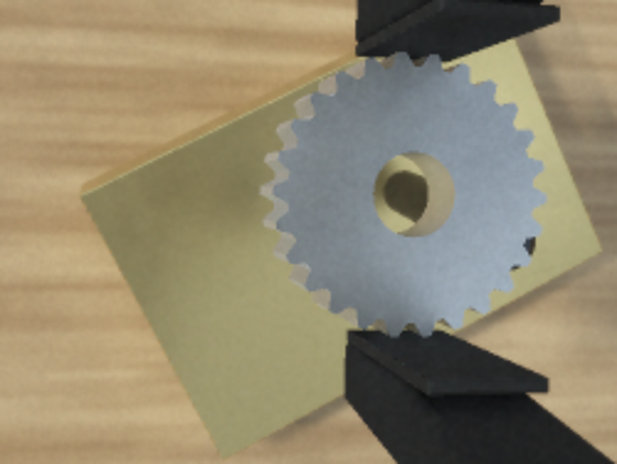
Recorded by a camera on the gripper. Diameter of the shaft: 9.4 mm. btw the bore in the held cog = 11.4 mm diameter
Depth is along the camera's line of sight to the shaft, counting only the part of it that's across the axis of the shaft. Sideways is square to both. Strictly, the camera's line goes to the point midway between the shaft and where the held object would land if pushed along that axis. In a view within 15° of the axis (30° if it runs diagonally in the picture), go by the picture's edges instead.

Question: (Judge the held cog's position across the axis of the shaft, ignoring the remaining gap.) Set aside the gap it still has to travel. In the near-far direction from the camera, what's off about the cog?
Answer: It's too near the camera.
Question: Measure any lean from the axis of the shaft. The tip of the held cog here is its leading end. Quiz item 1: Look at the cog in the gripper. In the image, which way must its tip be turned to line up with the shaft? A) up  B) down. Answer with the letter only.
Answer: A
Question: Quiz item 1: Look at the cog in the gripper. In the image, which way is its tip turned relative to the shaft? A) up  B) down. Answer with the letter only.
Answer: B
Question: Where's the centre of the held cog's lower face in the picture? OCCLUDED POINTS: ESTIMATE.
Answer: (390,193)
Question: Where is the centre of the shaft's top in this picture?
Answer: (512,244)
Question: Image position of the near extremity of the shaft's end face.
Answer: (496,236)
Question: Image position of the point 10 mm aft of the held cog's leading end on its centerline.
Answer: (411,194)
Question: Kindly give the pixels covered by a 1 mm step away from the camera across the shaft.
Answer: 5.9
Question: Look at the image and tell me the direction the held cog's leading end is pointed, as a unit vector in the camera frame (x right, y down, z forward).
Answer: [-0.24, 0.00, 0.97]
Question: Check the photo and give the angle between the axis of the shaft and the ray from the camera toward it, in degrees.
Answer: 25 deg
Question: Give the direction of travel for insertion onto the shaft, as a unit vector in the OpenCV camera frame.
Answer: [-0.23, -0.13, 0.96]
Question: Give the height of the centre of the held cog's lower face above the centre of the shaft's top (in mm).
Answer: 6 mm
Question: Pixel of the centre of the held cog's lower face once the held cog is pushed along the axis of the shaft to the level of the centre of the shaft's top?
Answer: (380,188)
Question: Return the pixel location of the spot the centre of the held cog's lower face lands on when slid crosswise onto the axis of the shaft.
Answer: (528,251)
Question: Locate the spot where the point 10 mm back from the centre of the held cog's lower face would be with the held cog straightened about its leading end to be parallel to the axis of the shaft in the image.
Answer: (411,204)
